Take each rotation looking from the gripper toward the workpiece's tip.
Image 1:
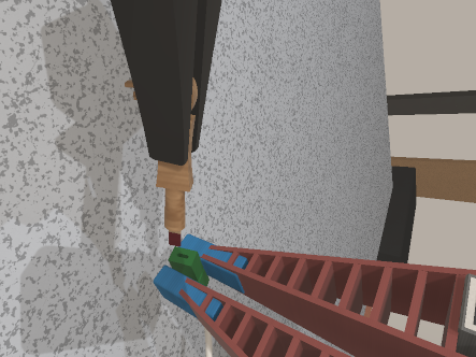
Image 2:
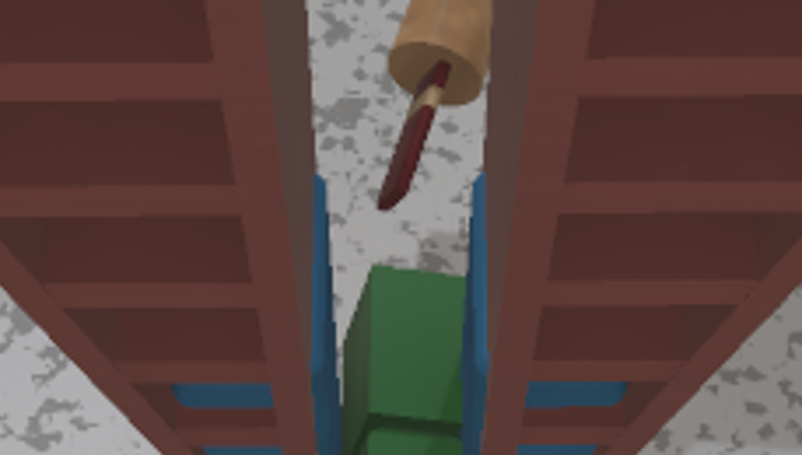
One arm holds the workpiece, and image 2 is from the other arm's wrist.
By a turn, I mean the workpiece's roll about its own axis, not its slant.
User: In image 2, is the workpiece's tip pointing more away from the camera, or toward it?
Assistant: toward

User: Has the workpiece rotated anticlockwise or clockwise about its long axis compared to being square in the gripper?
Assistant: anticlockwise
